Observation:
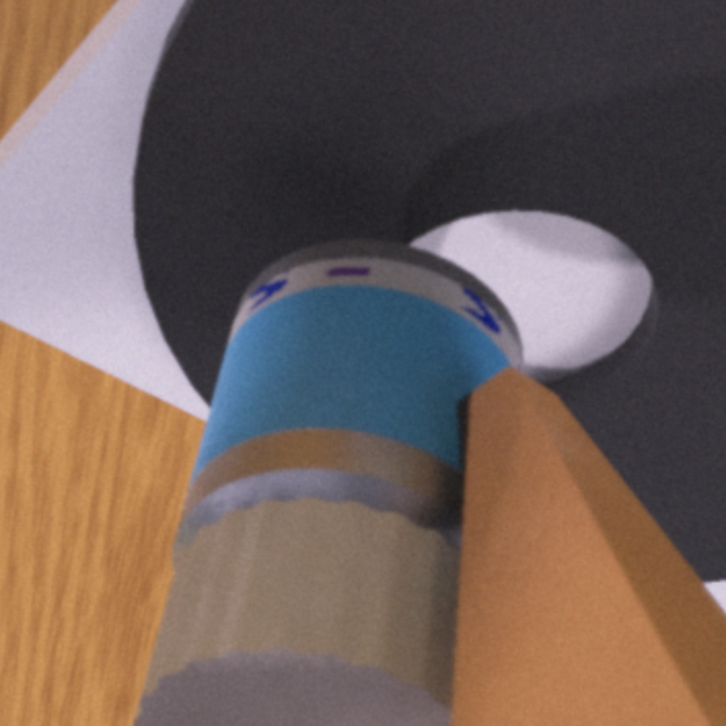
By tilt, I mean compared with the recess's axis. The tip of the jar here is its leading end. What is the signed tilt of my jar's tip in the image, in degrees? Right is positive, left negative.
7°
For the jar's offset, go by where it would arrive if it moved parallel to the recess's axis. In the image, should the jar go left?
No
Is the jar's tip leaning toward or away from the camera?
It's leaning away from the camera.
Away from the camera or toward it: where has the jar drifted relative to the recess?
Toward it
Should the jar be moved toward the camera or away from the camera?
away from the camera
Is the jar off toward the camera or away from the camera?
toward the camera
